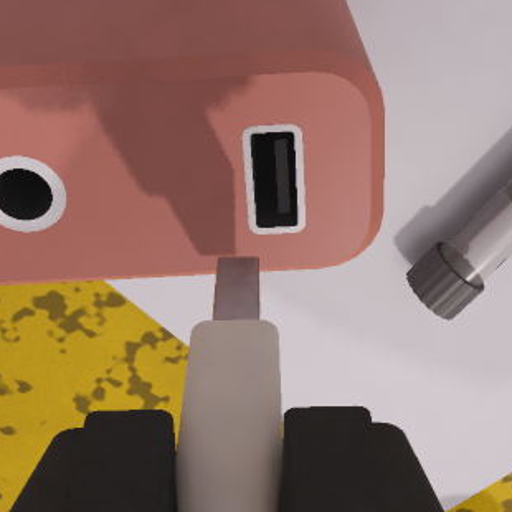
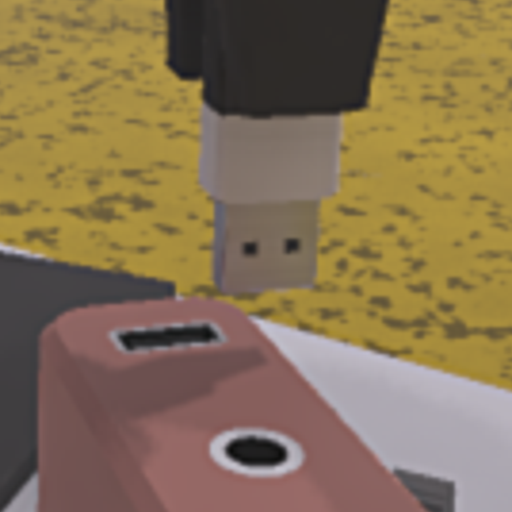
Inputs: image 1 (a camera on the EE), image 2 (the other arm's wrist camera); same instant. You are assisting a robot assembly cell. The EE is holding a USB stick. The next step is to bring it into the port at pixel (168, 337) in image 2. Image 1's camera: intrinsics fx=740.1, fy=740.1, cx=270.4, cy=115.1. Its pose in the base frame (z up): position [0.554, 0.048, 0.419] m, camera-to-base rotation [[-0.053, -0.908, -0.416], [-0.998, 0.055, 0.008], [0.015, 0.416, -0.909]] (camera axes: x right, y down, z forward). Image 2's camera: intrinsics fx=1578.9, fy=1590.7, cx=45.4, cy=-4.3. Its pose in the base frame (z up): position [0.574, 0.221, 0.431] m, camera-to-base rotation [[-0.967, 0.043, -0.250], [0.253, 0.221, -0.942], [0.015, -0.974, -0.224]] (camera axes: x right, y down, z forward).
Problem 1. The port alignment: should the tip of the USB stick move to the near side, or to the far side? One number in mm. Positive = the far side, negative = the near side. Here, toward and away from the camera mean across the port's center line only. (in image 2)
0

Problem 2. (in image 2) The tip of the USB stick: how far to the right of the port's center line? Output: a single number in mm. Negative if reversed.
11

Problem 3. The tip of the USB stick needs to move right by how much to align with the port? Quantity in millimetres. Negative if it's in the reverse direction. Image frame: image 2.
-11

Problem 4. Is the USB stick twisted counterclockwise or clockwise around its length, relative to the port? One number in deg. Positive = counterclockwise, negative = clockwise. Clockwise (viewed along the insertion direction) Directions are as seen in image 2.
-3

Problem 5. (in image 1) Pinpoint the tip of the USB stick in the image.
x=239, y=300

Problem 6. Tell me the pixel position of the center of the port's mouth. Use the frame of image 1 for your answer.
x=274, y=181

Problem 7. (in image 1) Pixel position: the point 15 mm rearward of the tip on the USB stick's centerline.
x=235, y=405

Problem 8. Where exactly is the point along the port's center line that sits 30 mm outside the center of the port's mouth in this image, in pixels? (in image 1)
x=282, y=373

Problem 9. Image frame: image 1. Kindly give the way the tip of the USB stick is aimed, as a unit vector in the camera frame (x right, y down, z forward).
[-0.02, -0.42, 0.91]

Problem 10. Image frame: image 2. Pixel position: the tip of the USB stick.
x=263, y=284

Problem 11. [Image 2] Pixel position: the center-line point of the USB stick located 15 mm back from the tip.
x=268, y=166

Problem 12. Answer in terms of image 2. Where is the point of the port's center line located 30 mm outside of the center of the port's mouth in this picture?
x=176, y=103

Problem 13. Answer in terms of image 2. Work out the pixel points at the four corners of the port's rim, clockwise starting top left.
x=114, y=333, x=208, y=324, x=222, y=340, x=126, y=350

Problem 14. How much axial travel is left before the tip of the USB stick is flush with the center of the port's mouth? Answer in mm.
8 mm

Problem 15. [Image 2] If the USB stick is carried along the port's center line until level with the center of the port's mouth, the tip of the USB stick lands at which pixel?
x=260, y=344

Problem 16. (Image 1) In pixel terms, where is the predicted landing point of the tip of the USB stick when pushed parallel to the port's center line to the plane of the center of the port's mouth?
x=241, y=258
